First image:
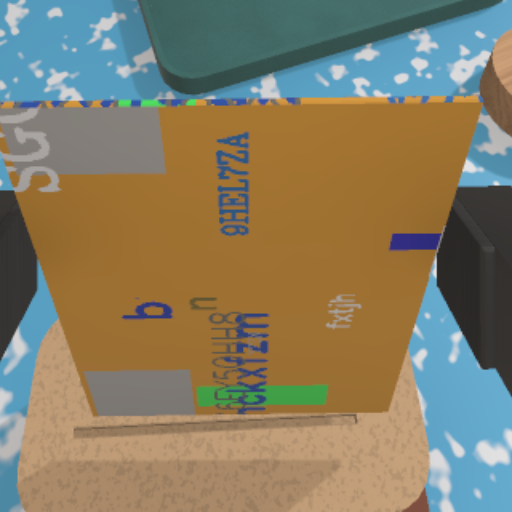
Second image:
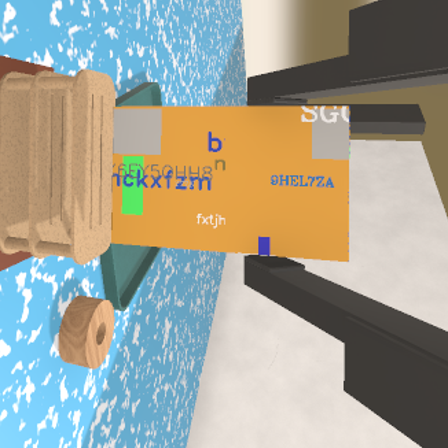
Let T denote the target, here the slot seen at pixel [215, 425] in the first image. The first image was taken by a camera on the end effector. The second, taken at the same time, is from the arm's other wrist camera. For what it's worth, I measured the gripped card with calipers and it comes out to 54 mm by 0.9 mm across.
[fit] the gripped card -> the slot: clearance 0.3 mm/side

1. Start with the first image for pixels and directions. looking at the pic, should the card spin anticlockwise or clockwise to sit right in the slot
anticlockwise
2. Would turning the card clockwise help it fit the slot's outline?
No.
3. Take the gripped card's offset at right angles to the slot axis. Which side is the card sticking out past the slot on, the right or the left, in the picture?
right
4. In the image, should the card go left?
Yes
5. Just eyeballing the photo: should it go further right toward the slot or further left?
It should go further left.
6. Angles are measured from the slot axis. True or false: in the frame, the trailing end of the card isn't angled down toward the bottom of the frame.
True
